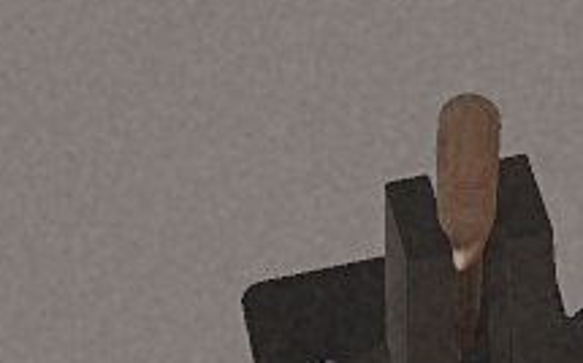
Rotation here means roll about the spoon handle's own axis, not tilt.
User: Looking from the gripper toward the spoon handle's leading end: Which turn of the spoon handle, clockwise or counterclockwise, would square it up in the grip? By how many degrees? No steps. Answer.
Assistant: 18° clockwise
